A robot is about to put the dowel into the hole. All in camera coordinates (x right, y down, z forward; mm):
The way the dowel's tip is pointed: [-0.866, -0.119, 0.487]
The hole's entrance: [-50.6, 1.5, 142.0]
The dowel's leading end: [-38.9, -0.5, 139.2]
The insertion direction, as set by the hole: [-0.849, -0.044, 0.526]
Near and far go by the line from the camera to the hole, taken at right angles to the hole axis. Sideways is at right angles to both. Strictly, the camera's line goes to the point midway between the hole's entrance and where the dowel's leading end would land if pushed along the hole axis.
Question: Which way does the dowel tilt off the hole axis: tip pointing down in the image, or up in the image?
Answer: up
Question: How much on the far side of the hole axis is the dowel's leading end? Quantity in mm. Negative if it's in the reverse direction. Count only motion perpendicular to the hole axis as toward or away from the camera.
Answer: 4
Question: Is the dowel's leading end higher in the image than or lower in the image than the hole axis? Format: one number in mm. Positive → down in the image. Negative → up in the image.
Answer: -3
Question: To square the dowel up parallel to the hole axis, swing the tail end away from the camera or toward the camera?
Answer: toward
